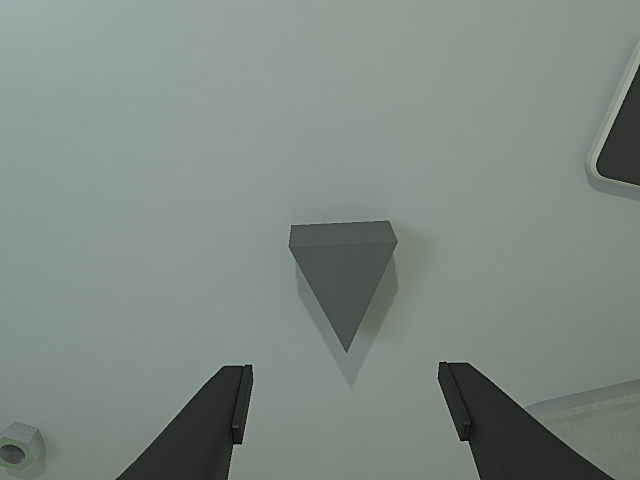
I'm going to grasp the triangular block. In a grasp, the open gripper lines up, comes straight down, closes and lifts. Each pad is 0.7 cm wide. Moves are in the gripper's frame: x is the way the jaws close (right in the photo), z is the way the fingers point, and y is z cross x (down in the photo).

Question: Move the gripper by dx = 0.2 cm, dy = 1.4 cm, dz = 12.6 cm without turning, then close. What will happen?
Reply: It's held firmly, and lifts cleanly.

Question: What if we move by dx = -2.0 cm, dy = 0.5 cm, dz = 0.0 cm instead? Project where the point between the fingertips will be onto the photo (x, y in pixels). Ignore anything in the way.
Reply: [283, 384]

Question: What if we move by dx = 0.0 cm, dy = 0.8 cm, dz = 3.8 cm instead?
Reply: [339, 325]

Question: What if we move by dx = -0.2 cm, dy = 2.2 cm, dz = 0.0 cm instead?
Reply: [339, 425]

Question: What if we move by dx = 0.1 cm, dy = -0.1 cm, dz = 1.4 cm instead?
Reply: [345, 343]
